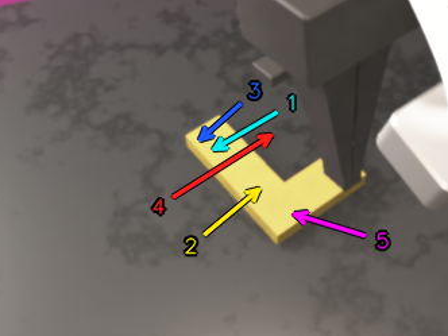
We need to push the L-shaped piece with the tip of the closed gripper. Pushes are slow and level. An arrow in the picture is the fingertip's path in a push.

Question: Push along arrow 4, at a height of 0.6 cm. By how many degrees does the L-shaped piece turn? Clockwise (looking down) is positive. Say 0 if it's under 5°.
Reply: 45
